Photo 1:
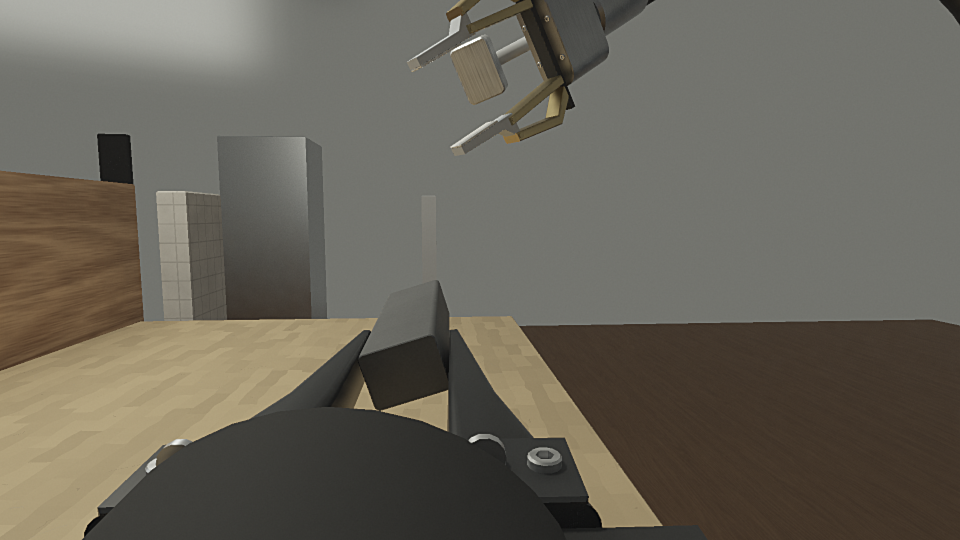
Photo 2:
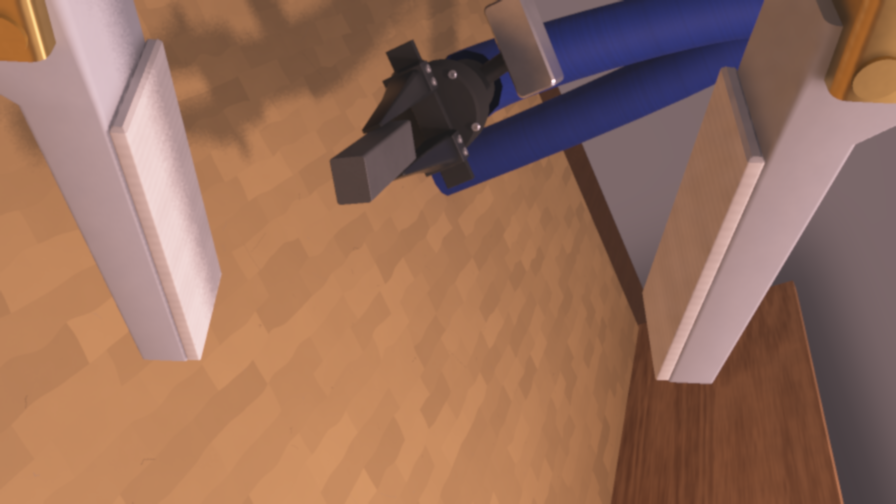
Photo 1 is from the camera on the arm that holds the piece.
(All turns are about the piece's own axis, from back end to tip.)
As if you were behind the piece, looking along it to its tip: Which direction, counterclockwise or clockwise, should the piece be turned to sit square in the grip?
clockwise

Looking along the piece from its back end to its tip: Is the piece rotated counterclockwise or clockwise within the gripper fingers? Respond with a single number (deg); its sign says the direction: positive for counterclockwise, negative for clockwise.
17

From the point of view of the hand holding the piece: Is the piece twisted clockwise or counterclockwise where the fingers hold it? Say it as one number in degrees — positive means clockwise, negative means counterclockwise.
-17
